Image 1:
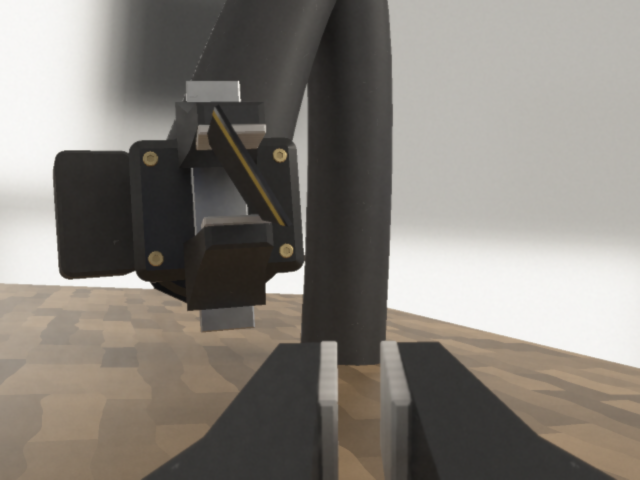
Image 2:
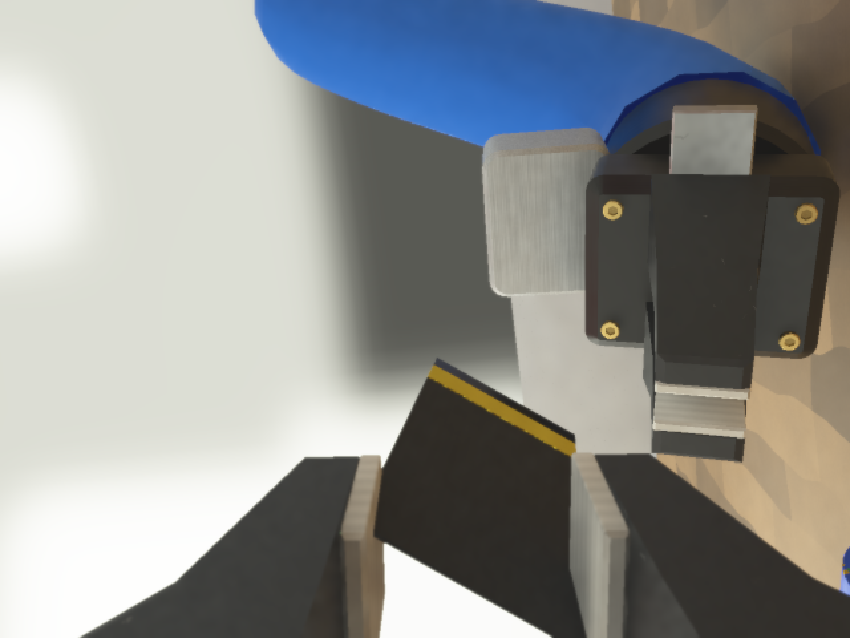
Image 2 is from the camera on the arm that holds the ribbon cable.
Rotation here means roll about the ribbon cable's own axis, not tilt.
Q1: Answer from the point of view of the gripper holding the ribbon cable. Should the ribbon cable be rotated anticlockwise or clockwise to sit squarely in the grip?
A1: anticlockwise
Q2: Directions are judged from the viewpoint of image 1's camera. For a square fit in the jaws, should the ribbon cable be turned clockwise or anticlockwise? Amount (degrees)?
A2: clockwise, 29 degrees
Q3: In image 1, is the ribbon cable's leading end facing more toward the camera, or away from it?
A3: toward
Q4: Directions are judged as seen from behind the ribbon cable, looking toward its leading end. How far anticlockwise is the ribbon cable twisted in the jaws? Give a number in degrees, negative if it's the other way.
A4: -29
